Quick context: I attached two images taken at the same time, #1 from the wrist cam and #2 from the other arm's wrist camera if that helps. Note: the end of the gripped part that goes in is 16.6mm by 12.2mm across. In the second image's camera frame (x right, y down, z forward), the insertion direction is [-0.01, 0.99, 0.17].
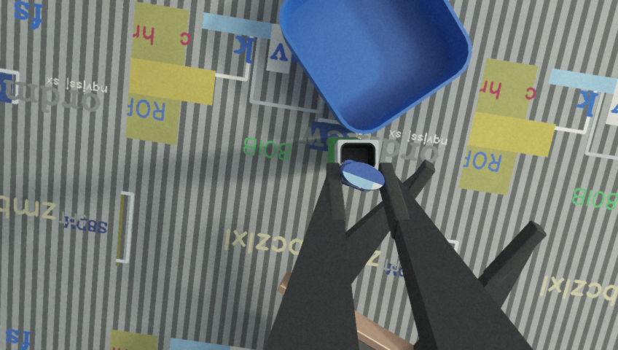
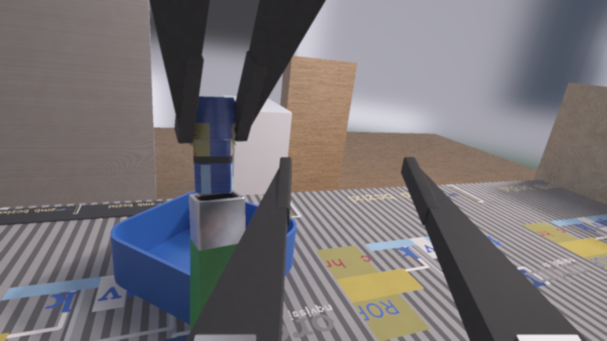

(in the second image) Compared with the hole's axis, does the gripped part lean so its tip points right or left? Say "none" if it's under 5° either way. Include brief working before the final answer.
Tip at [214, 190]
30 mm back along its center line: [212, 124]
If it were straight, that would be at [212, 124]
The difference has a component of 0.6 px right
At about 2.34 px/mm, that's 0.6 / 2.34 = 0.3 mm
Its tail end leans asin(0.3 / 30) = 1° that way, so its tip points left
Answer: none

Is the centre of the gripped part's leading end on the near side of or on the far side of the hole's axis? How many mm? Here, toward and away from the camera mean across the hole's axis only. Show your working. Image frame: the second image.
Tip at [214, 190], hole at [216, 195]
Gap along the axis ≈ 5.7 mm
Pushed straight in, it lands at [214, 202]
Its miss has a component of 6.3 px to the near side
Scale that way ≈ 0.53 px/mm
Offset = 6.3 / 0.53 = 11.9 mm
Answer: 11.9 mm to the near side

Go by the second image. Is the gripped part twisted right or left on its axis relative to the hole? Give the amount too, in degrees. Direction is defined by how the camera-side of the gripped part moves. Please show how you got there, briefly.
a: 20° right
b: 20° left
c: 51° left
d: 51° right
Across its tip, its midline runs from [196, 190] to [231, 189]
Matched to the hole, that would run from [196, 192] to [231, 188]
So it's rolled about 20° left
Answer: b

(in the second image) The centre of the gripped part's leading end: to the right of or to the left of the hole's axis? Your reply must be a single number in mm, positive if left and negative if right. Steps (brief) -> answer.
Tip at [214, 190], hole at [216, 195]
Gap along the axis ≈ 5.7 mm
Pushed straight in, it lands at [214, 202]
Its miss has a component of 2.0 px left
Scale that way ≈ 2.16 px/mm
Offset = 2.0 / 2.16 = 0.9 mm
Answer: +0.9

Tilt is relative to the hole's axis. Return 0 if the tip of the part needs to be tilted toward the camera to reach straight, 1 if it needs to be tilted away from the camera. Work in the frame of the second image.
0

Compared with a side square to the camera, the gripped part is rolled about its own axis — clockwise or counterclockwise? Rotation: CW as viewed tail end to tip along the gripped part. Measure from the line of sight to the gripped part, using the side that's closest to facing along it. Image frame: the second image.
clockwise

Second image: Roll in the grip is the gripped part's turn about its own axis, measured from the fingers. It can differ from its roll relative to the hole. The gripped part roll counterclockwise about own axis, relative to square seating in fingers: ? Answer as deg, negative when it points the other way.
-20
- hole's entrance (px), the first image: [358, 156]
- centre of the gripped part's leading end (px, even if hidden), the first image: [352, 175]
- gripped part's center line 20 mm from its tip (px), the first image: [356, 176]
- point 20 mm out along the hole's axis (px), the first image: [363, 152]
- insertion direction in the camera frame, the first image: [0.00, 0.03, 1.00]
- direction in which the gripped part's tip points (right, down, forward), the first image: [0.00, 0.00, 1.00]
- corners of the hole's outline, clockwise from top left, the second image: [194, 194], [229, 191], [238, 196], [201, 201]
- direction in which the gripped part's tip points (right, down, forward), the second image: [-0.03, 0.98, 0.19]
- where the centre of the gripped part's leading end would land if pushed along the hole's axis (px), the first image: [350, 176]
